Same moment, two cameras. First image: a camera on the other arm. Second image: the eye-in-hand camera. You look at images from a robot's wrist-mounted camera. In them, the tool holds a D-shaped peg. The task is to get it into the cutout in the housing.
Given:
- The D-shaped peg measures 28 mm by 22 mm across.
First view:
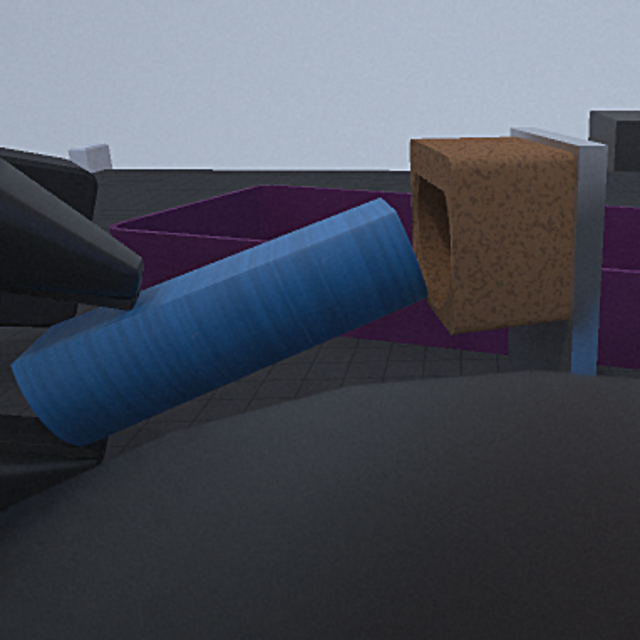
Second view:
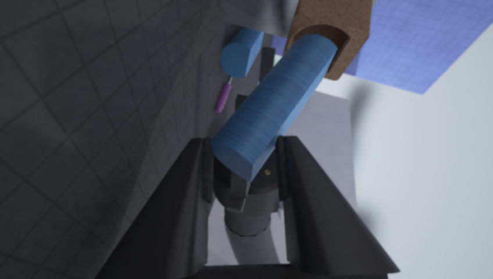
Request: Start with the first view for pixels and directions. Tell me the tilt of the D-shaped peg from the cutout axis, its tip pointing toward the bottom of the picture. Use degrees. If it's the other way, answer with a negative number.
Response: -18
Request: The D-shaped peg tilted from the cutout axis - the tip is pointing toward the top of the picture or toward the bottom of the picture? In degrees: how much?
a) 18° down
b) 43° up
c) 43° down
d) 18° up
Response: d
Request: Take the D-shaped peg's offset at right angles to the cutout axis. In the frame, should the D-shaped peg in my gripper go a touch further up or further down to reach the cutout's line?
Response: up
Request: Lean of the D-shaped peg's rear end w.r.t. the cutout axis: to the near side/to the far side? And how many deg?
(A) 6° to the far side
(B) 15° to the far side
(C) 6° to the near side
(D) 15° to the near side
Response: A
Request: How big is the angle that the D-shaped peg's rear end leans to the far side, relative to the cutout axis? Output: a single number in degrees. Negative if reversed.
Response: 6
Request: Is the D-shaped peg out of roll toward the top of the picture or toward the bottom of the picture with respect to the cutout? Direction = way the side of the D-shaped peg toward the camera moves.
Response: up
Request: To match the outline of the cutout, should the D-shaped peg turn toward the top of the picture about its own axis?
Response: no
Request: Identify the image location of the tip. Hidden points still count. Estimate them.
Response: (401, 238)
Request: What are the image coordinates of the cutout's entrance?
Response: (430, 231)
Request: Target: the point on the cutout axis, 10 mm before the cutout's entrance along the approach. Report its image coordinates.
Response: (384, 234)
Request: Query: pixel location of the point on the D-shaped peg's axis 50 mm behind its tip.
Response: (168, 333)
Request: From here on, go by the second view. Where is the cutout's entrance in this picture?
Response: (319, 51)
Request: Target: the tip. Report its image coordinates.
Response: (315, 59)
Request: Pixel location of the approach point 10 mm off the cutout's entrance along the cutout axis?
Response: (316, 65)
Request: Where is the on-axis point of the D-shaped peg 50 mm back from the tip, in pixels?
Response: (263, 126)
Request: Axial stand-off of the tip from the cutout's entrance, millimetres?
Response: 6.2 mm
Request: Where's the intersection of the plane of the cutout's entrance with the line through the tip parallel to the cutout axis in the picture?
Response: (317, 50)
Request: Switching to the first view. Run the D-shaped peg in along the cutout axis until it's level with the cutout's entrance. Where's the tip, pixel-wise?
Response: (429, 236)
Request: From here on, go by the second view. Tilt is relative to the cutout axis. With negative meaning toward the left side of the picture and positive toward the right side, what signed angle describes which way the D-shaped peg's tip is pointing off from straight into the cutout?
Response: +18°
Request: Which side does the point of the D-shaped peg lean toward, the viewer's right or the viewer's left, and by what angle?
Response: The viewer's right, 18°
